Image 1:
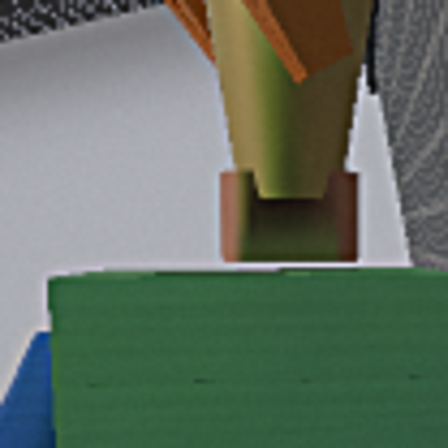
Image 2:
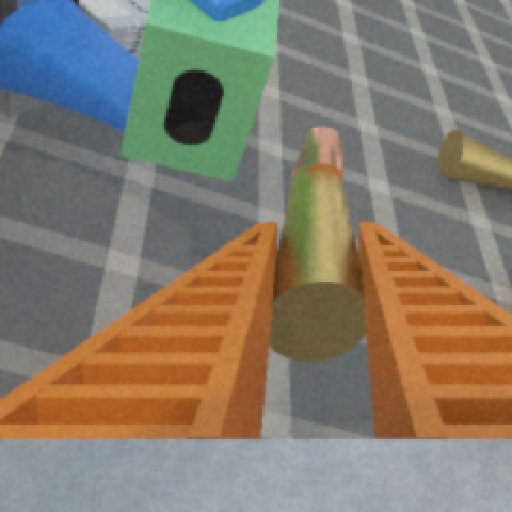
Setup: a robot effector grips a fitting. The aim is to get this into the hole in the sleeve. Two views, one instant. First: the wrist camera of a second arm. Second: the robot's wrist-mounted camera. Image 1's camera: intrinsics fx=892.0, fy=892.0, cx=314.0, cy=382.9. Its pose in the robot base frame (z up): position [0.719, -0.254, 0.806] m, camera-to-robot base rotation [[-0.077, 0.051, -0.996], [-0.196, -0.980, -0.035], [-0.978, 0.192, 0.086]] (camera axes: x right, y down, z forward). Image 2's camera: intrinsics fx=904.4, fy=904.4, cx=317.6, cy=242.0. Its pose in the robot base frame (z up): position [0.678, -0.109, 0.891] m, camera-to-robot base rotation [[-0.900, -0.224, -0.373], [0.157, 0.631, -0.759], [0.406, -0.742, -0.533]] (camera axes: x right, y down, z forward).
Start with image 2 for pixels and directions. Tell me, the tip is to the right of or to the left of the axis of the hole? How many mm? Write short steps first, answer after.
Tip at (316, 156), hole at (193, 109)
Gap along the axis ≈ 0.2 mm
Pushed straight in, it lands at (316, 155)
Its miss has a component of 127.2 px to the right
Scale that way ≈ 5.62 px/mm
Offset = 127.2 / 5.62 = 22.6 mm
So: 22.6 mm right
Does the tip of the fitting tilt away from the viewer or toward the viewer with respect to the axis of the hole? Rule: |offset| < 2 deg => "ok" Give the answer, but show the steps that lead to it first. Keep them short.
If it were straight, the fitting would be seen about 42° from end-on
It's seen about 43° from end-on
Its tail end leans 43 - 42 = 1° away from the viewer, so its tip points toward the viewer
So: ok
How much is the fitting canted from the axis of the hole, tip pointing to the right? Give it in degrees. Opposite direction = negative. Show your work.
Tip at (316, 156)
30 mm back along its center line: (316, 284)
If it were straight, that would be at (313, 282)
The difference has a component of 3.2 px to the right
At about 6.22 px/mm, that's 3.2 / 6.22 = 0.5 mm
Its tail end leans asin(0.5 / 30) = 1° that way, so its tip points to the left
So: -1
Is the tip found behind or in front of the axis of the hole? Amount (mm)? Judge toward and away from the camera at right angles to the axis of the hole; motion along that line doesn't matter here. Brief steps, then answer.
Image 2: tip at (316, 156), hole at (193, 109)
Image 1: tip at (290, 263), hole at (256, 271)
Let g be the gap along the axis, d the offset away from image 2's camera, and s the offset to the right in image 2
s ≈ 22.6 mm
In image 2 it looks 4.3 mm out along the axis: 0.64 g + 0.76 d - 0.08 s = 4.3
In image 1 it looks 0.8 mm out along the axis: 1.0 g + 0.03 s = 0.8
Solving: g = 0.1 mm, d = 7.9 mm
So: 7.9 mm behind
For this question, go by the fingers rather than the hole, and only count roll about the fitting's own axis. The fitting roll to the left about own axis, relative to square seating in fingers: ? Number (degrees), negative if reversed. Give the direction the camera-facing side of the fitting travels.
-17
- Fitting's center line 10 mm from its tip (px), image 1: (290, 170)
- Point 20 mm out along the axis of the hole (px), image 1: (251, 21)
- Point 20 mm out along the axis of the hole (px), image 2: (179, 188)
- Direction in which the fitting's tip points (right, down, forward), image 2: [0.00, -0.75, 0.67]
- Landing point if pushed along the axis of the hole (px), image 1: (290, 265)
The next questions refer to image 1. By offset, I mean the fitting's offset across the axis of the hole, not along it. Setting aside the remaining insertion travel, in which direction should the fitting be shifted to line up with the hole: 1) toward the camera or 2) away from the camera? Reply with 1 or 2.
1
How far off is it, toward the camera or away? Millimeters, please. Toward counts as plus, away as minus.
-23.8 mm
